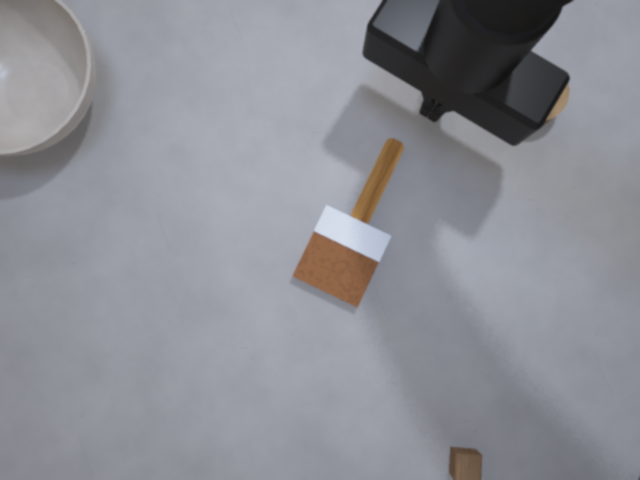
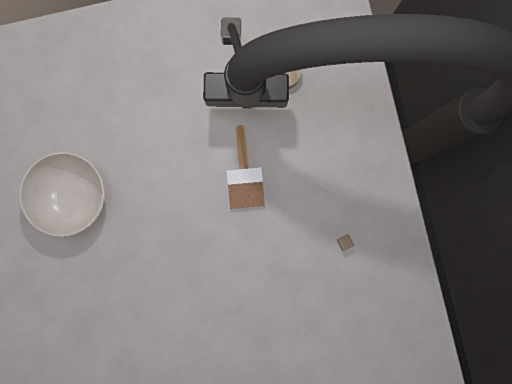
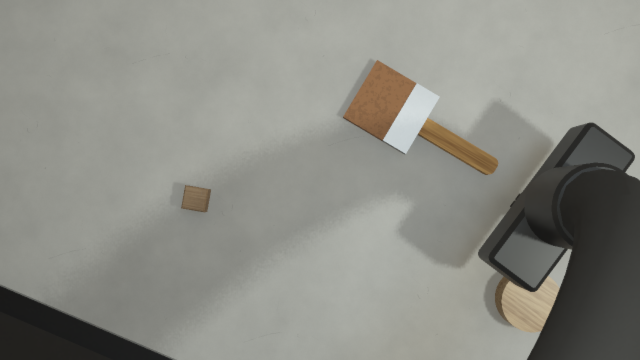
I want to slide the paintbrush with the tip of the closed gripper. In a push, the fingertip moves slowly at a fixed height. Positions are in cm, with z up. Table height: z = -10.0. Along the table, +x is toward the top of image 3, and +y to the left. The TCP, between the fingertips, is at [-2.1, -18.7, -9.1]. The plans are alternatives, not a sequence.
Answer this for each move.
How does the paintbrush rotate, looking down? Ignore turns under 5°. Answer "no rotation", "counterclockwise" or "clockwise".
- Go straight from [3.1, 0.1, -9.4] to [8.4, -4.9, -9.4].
clockwise
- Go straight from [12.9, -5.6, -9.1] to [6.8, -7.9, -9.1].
counterclockwise
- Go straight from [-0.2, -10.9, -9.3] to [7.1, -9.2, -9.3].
counterclockwise
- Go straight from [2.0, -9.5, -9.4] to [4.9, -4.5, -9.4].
clockwise
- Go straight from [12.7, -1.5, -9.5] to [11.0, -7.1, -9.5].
clockwise
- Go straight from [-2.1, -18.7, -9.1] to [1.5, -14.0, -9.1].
no rotation
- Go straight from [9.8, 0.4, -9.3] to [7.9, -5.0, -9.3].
no rotation
